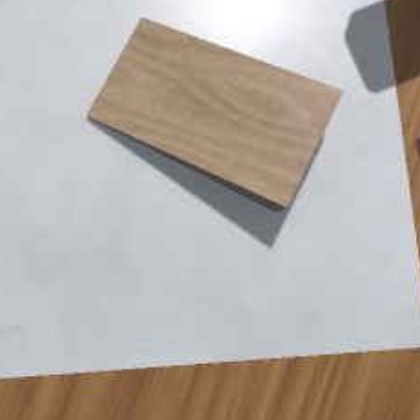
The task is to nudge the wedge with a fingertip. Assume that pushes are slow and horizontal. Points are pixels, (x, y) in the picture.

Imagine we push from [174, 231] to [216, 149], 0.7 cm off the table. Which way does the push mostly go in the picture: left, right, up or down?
up

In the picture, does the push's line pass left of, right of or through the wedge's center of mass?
Through it

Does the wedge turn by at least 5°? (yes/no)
no
